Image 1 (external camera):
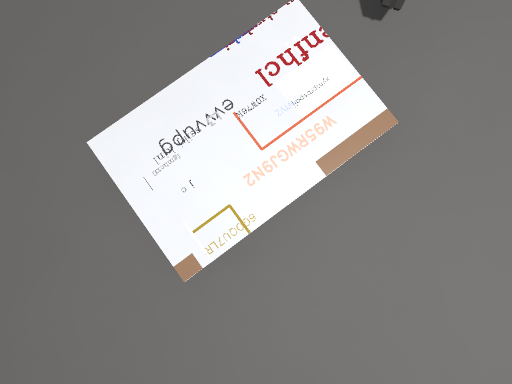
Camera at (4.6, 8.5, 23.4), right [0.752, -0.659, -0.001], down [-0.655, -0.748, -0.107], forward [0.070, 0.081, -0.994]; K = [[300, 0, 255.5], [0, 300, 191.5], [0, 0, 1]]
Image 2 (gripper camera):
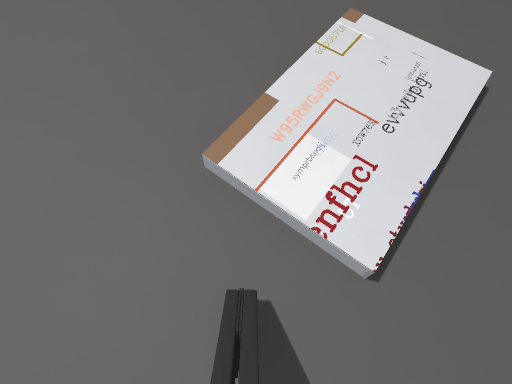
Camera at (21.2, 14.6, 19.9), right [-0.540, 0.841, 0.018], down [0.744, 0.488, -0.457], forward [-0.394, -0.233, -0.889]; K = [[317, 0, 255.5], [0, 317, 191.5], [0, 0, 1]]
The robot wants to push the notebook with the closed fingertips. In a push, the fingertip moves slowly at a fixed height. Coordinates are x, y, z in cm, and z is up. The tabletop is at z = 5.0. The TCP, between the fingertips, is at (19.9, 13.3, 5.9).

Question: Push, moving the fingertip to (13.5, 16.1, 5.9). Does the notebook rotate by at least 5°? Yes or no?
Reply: Yes
